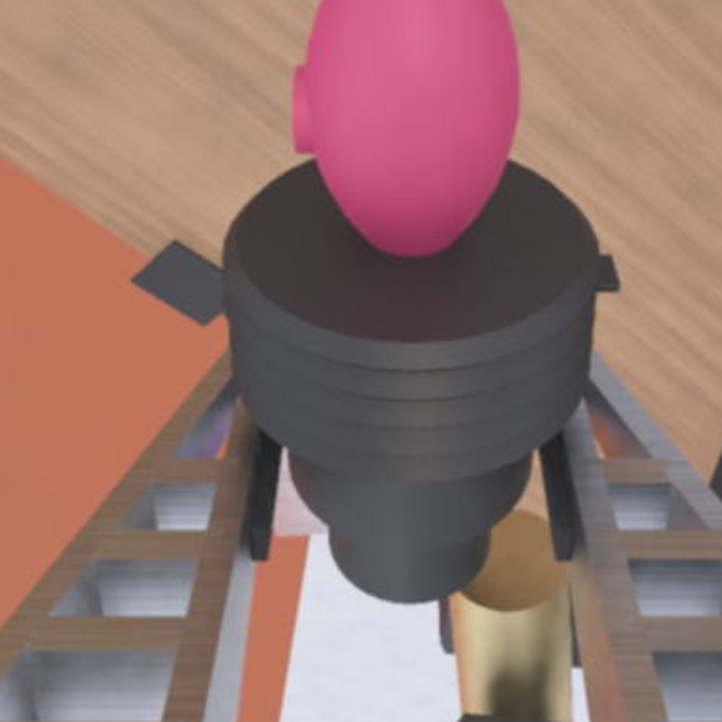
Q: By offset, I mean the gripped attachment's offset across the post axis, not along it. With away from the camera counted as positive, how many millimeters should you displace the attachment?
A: 2.2 mm

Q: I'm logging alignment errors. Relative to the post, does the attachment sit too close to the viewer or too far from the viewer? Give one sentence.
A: It sits too close to the viewer.

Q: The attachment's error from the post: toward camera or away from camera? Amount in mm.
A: Toward camera, 2.2 mm.

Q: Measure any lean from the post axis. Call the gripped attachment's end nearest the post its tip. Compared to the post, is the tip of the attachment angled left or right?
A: Left.

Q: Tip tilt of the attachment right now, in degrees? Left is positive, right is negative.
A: +5°

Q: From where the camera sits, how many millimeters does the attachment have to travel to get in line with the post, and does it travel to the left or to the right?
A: 11.1 mm, to the right

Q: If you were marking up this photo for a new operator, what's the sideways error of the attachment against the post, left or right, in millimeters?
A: Left, 11.1 mm

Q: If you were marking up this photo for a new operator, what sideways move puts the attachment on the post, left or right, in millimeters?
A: Right, 11.1 mm
